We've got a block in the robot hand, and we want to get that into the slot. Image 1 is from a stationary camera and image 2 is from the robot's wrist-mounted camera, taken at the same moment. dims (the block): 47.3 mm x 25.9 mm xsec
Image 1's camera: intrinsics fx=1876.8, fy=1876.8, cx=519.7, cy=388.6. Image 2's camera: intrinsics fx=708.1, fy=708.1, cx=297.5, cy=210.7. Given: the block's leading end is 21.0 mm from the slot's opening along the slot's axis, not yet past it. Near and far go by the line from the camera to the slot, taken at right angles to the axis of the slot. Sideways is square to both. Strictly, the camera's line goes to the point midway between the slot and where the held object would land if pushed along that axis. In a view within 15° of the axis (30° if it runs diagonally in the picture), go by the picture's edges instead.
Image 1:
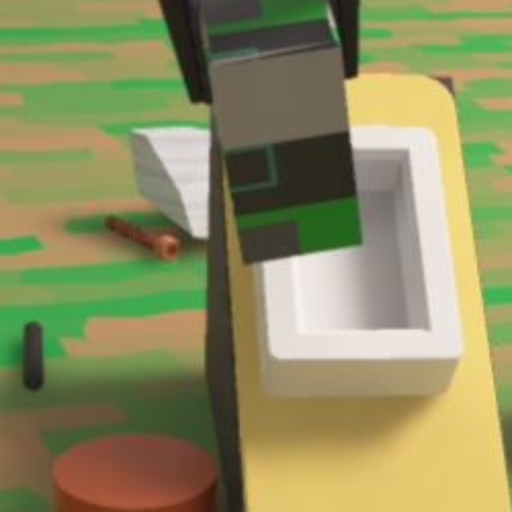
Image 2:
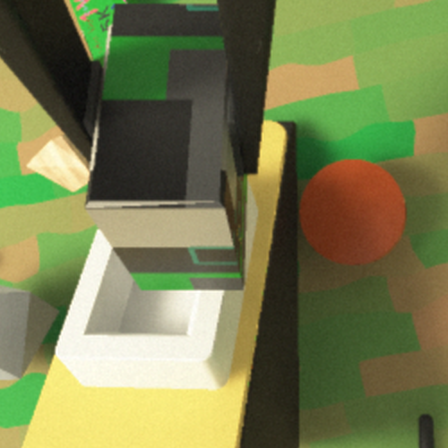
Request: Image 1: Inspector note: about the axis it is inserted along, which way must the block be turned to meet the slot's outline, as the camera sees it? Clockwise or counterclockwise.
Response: clockwise
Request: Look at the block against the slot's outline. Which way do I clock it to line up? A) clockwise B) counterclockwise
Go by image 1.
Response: A
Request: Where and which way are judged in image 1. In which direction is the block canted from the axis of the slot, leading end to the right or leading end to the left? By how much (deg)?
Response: 14.0° right
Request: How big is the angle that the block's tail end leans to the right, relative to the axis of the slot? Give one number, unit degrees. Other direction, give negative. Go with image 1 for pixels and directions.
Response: -14.0
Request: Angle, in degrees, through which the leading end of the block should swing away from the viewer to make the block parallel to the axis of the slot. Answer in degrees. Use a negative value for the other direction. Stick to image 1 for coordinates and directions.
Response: 13.0
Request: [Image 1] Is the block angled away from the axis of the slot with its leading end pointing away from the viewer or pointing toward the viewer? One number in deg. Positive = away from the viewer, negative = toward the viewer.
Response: -13.0
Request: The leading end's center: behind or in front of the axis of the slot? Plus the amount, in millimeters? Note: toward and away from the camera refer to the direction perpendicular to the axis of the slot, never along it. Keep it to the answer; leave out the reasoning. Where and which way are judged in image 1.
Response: 6 mm in front
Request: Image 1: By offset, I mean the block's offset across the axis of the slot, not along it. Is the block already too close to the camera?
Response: Yes
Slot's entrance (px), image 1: (355, 237)
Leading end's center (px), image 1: (287, 189)
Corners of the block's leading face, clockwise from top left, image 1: (221, 137), (324, 120), (358, 246), (247, 265)
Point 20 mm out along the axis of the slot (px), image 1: (366, 188)
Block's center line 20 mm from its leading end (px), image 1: (277, 117)
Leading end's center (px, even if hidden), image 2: (198, 205)
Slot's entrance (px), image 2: (158, 256)
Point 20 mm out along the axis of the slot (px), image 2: (135, 213)
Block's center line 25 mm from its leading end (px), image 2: (184, 162)
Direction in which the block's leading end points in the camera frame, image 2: [0.00, 0.40, 0.92]
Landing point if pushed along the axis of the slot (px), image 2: (217, 252)
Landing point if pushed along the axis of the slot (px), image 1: (279, 242)
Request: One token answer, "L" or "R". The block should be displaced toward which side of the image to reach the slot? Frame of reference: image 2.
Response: L
